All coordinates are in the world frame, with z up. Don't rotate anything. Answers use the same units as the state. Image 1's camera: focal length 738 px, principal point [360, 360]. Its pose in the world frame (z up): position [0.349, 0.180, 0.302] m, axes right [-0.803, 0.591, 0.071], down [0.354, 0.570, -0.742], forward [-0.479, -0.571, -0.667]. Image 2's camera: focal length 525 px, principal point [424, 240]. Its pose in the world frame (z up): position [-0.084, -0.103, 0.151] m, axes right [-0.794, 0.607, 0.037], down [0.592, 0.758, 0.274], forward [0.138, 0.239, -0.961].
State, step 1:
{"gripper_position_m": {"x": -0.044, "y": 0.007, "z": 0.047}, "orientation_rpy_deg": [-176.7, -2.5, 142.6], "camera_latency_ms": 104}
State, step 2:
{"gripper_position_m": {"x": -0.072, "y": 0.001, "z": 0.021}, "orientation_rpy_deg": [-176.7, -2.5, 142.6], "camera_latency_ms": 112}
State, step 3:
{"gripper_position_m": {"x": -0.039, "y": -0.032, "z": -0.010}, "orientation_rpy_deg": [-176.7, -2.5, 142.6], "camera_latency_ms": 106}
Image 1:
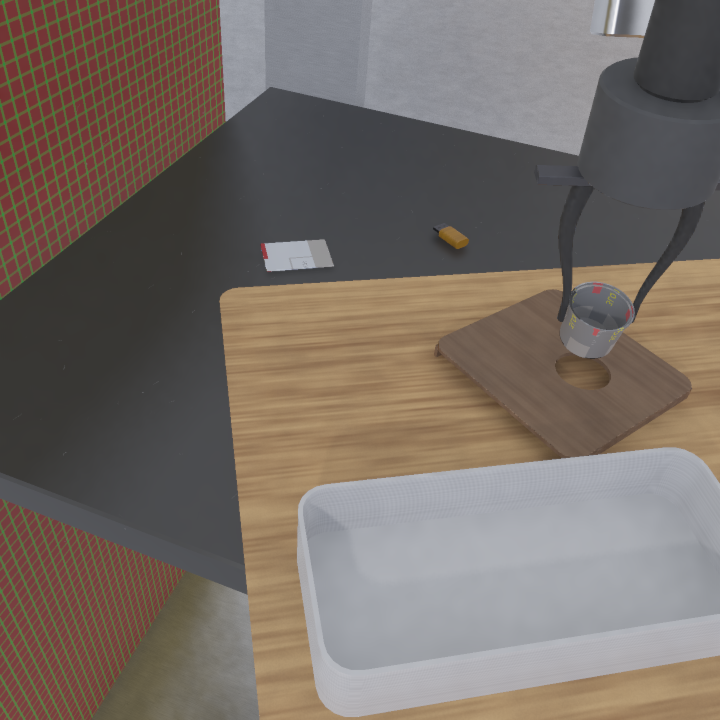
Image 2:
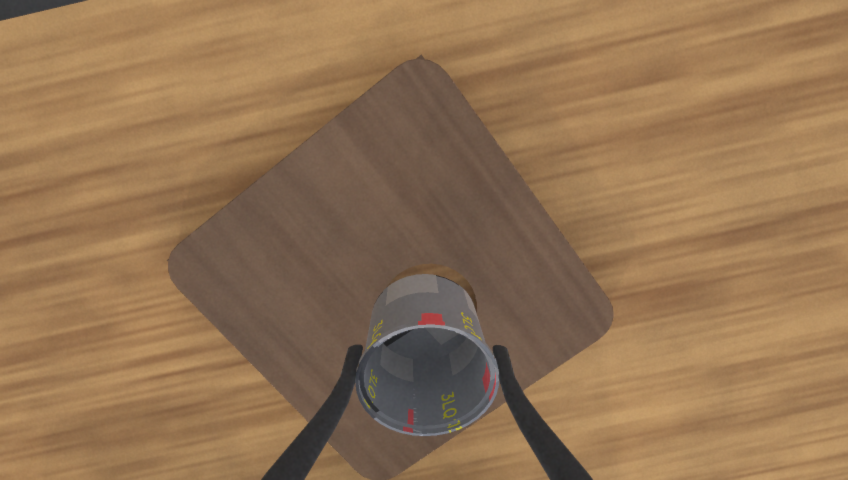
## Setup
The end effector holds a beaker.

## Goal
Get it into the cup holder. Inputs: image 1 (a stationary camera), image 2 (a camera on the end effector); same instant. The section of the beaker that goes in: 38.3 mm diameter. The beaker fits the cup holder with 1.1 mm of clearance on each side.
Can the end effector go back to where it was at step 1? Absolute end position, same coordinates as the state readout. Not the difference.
{"x": -0.044, "y": 0.007, "z": 0.047}
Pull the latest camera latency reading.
106 ms
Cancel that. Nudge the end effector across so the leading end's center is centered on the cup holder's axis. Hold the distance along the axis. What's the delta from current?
{"x": 0.002, "y": 0.008, "z": 0.000}
